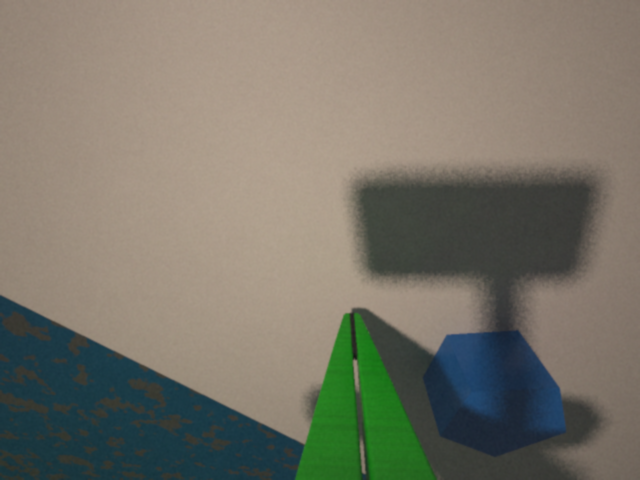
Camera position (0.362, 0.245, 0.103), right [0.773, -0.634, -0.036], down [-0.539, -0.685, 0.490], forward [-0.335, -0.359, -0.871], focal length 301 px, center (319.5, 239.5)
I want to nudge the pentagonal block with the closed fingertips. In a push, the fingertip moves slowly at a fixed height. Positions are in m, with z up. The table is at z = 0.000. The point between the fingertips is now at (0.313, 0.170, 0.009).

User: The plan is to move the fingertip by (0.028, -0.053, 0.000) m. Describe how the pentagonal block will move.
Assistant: It slides, and turns clockwise by about 20° (seen from above).

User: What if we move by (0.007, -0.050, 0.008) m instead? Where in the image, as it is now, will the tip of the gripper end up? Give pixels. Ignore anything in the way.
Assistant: (432, 387)

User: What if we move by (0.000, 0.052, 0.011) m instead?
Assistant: (259, 245)

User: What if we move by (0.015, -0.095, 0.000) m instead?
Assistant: (484, 412)

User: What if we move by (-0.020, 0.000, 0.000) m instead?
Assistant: (314, 337)
